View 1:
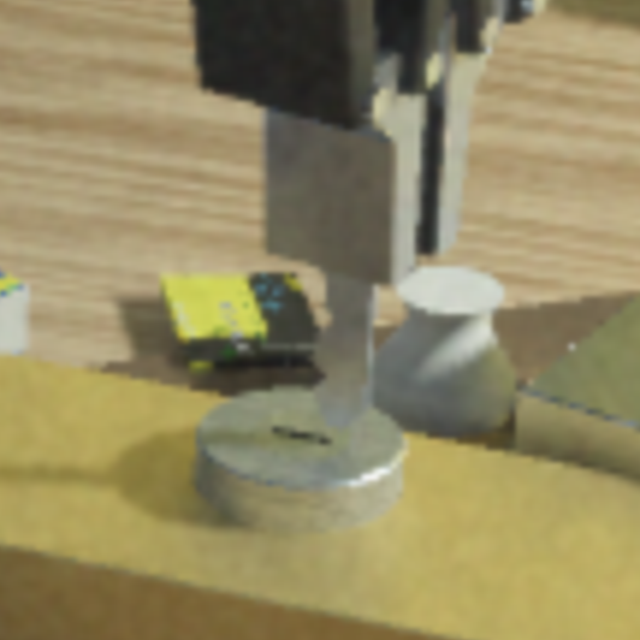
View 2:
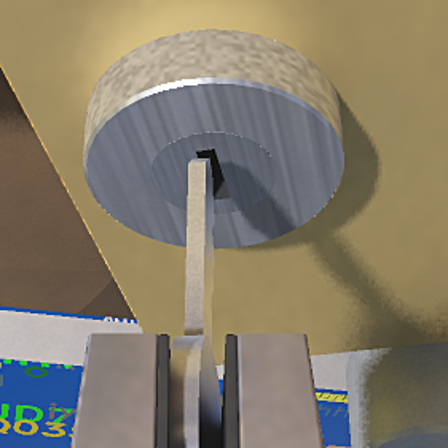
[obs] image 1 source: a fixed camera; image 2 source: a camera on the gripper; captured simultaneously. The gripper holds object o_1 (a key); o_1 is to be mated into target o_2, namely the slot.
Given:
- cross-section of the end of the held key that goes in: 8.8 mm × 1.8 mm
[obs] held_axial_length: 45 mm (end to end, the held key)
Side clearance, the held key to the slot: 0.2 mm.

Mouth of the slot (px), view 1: (301, 436)
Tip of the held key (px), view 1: (336, 425)
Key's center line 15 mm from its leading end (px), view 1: (343, 330)
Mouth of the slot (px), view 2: (213, 175)
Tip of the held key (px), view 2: (202, 166)
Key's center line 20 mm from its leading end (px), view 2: (200, 320)
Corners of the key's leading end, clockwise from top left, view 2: (192, 159), (209, 157), (212, 172), (195, 173)
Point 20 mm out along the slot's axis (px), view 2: (214, 320)
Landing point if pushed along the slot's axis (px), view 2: (202, 146)
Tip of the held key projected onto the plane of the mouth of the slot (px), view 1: (335, 442)
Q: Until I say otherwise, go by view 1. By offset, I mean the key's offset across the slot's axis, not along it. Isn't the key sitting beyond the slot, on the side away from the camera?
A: No
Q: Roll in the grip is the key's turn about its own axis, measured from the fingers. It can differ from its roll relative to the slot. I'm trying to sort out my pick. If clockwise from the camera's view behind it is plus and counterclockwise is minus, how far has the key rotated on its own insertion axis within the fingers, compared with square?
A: -7.4°
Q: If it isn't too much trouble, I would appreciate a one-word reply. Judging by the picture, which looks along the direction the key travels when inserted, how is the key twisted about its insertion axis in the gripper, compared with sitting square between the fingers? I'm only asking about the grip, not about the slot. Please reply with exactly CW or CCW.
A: CCW
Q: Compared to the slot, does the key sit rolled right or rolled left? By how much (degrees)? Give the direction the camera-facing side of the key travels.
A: Left, 5.3 degrees
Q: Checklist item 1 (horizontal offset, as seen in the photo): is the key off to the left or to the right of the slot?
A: Right
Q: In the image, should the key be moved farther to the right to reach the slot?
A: No
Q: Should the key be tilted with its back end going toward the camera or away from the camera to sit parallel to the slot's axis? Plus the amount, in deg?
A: Toward, 1.2 degrees
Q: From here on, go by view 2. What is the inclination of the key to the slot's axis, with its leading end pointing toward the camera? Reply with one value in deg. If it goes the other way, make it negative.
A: 1.3
